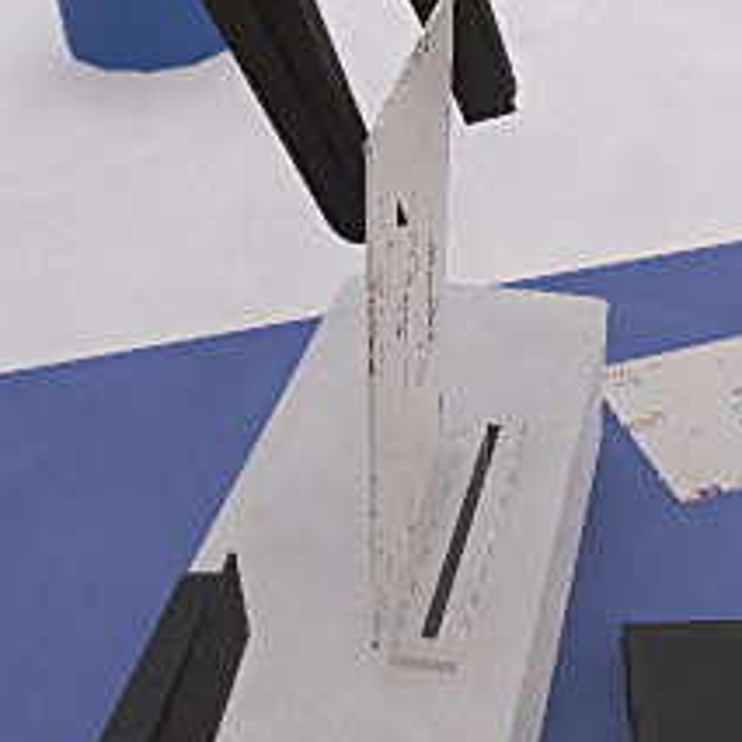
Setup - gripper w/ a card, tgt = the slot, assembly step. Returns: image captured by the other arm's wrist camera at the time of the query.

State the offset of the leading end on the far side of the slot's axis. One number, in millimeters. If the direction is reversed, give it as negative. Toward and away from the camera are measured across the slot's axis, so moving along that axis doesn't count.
-3
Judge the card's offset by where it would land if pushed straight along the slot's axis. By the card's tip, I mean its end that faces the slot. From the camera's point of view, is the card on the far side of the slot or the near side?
The near side
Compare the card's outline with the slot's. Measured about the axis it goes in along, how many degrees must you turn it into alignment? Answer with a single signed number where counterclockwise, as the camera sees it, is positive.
-2.1 degrees
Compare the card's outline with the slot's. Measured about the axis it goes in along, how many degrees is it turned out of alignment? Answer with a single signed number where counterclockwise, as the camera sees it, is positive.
+2.1 degrees
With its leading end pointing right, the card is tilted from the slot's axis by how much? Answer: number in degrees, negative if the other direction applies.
-3.0
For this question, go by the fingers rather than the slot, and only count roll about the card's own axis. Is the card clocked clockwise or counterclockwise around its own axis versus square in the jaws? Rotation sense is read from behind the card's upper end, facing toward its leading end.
Counterclockwise
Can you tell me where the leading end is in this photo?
(409, 533)
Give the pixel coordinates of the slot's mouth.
(464, 521)
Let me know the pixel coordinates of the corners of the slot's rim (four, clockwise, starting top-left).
(488, 423), (501, 425), (436, 639), (419, 637)
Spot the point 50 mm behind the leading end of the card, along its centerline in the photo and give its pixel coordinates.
(412, 284)
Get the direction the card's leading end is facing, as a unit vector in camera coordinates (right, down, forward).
[-0.08, 0.78, 0.62]
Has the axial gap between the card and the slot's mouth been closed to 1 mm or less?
Yes
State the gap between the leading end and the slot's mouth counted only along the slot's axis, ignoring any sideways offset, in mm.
0 mm
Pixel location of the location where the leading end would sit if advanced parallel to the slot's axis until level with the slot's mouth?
(409, 535)
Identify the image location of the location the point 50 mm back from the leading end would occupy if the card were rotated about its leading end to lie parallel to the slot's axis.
(394, 282)
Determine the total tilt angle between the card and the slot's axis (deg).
3.1 degrees
